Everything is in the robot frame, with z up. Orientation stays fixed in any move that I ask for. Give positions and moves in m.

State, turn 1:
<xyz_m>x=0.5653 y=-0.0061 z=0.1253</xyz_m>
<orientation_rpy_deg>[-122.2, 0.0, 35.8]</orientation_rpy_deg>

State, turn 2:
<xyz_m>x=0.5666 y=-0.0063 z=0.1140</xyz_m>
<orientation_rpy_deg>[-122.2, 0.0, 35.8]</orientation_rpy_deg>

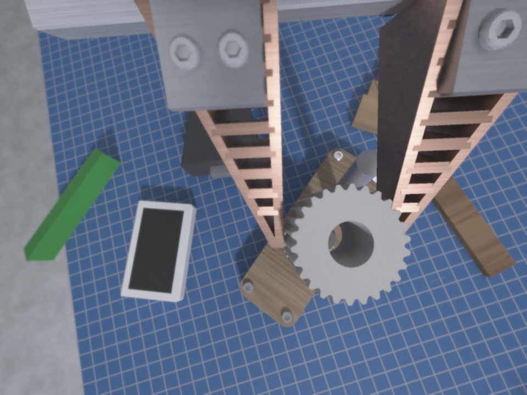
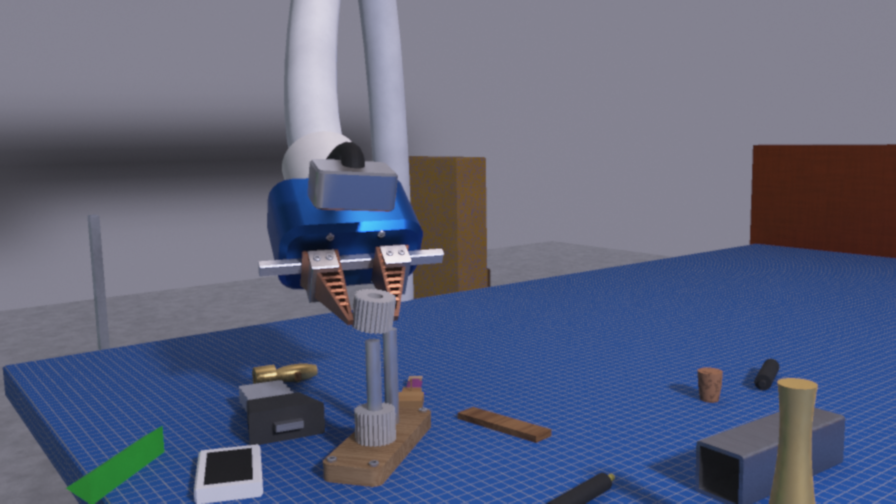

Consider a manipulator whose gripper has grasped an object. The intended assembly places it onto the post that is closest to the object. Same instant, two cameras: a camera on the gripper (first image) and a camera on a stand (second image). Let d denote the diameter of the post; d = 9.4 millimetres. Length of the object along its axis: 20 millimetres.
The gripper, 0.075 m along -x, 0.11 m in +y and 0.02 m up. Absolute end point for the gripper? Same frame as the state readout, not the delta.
x=0.4916 y=0.1037 z=0.1340
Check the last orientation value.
[-122.2, 0.0, 35.8]
